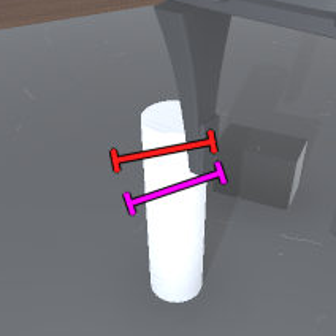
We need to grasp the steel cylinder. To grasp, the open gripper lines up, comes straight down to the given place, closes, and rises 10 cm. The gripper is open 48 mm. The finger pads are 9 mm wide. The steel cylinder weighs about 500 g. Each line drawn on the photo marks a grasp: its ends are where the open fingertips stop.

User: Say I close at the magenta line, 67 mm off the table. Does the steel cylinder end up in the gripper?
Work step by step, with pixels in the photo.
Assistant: Open fingertips: (129, 203) and (220, 172)
Way in: clear.
The fingers overlap it by 36 mm from their tips.
Width at the pads: 27 mm
Once gripped, the pads press on it head-on.
Weight: about 500 g
Center of mass: (175, 211), 2 mm horizontally from the middle of where it's gripped
The pads can hold that.
Answer: Yes
